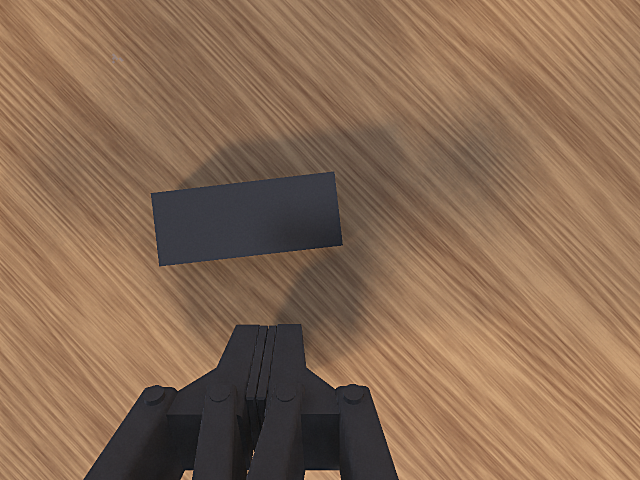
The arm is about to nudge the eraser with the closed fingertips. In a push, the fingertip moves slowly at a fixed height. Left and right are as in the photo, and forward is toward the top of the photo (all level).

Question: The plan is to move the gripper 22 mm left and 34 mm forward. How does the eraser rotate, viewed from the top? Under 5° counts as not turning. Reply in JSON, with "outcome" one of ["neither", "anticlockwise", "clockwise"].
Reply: {"outcome": "clockwise"}

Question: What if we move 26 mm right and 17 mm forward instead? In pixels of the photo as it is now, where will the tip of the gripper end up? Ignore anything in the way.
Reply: (360, 294)

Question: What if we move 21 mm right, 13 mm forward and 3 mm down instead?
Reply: (341, 306)
